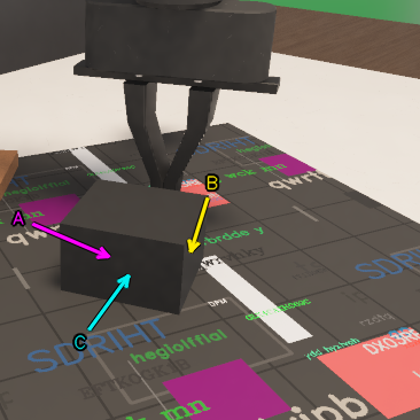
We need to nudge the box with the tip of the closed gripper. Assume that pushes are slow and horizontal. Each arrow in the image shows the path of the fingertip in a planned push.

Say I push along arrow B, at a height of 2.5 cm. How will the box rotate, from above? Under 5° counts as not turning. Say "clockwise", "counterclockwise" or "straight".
clockwise
